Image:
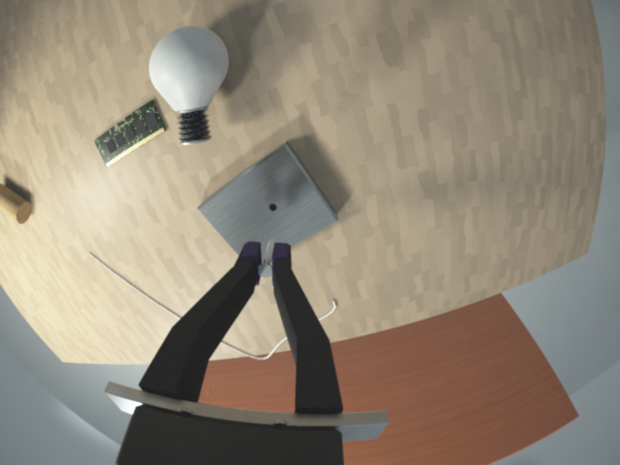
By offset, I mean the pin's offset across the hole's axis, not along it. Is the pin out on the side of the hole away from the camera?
Yes
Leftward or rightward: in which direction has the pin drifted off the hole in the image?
Rightward
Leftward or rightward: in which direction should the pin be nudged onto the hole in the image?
Leftward
